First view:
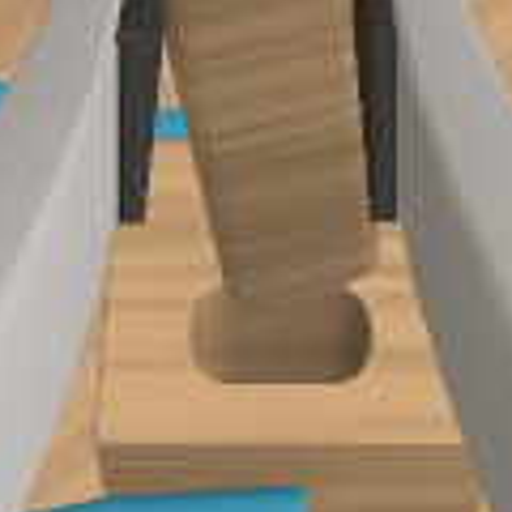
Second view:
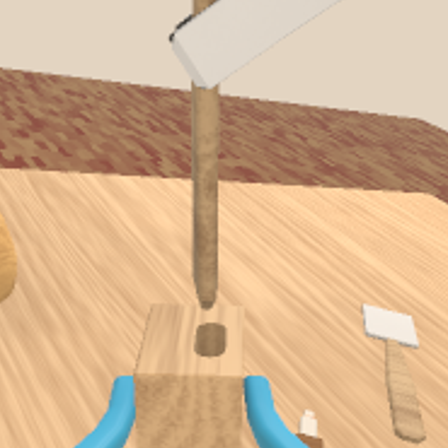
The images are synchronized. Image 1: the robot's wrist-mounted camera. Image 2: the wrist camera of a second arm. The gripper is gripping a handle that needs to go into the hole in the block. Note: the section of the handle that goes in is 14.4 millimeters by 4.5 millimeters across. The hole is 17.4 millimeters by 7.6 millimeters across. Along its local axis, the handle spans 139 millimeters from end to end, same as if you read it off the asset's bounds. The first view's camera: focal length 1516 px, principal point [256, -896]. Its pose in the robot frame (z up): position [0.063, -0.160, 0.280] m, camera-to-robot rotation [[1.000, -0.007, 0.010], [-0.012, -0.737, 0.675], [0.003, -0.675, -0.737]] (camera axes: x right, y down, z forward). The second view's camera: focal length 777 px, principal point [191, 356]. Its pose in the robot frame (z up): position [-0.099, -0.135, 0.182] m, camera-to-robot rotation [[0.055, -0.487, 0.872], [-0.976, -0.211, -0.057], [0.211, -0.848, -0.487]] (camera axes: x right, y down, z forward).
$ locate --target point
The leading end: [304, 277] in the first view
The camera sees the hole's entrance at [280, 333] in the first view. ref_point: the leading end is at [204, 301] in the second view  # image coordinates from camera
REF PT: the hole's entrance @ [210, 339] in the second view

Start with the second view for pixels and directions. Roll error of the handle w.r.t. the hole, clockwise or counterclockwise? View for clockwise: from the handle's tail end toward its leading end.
counterclockwise
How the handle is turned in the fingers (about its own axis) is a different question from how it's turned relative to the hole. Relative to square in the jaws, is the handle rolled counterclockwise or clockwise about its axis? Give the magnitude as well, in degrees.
counterclockwise, 10 degrees
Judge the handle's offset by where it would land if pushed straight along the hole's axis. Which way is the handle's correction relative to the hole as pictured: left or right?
Right
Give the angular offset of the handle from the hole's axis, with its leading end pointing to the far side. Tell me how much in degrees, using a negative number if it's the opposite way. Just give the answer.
4
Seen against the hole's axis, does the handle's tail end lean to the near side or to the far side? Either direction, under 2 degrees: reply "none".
near side
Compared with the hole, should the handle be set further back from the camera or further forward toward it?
Further forward
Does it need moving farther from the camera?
No.
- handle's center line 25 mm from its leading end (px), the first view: [285, 164]
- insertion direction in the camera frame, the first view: [0.01, 0.82, 0.57]
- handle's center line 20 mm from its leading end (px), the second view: [204, 223]
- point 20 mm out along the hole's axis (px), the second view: [210, 262]
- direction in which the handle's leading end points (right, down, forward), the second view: [0.01, 0.83, 0.56]
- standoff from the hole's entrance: 0.009 m
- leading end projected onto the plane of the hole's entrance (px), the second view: [204, 334]
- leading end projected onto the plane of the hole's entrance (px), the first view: [303, 314]
